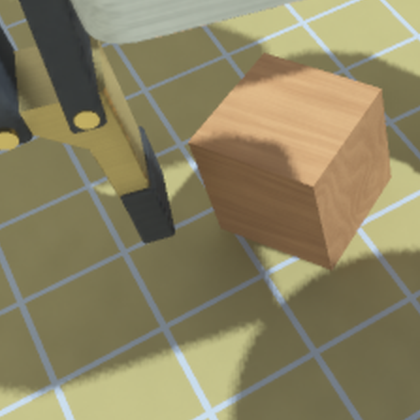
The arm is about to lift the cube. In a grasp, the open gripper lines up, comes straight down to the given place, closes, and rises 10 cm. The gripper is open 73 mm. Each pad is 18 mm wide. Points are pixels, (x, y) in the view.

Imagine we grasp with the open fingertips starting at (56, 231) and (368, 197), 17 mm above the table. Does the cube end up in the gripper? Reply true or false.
false
